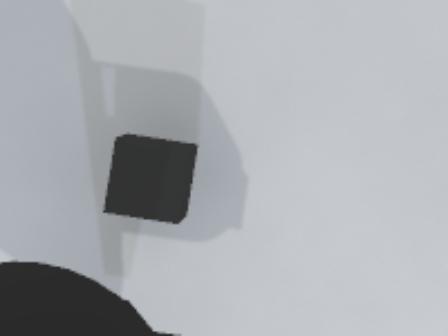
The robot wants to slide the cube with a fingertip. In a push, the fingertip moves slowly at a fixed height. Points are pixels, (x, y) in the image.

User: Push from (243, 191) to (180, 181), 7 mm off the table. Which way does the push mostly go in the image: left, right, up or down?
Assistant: left

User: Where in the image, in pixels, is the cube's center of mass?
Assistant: (152, 177)

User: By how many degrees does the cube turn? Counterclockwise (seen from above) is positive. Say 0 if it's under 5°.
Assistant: 0
